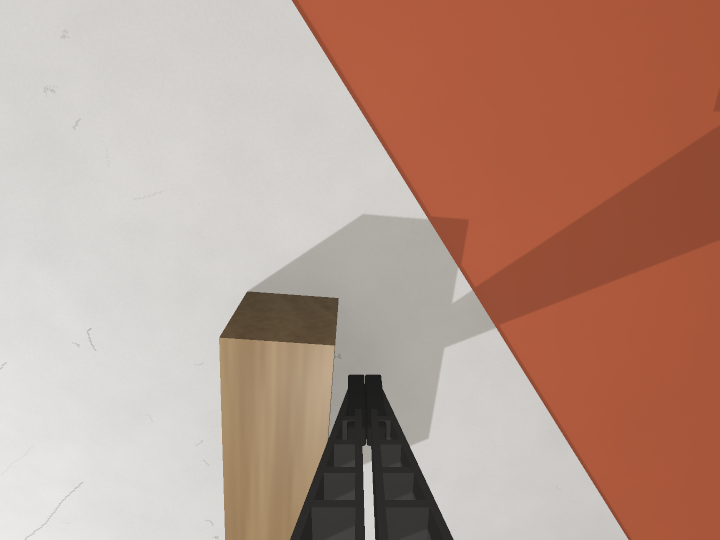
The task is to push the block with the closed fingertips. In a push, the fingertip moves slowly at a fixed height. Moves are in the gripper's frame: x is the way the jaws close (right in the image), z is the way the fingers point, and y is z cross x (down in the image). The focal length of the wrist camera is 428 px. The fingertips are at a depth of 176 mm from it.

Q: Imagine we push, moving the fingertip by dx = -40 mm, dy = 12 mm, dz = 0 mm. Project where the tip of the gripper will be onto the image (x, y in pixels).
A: (268, 406)

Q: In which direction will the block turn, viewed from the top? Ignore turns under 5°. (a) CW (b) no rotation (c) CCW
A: c

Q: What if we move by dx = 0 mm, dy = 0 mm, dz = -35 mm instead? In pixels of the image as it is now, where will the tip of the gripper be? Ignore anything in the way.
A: (366, 443)
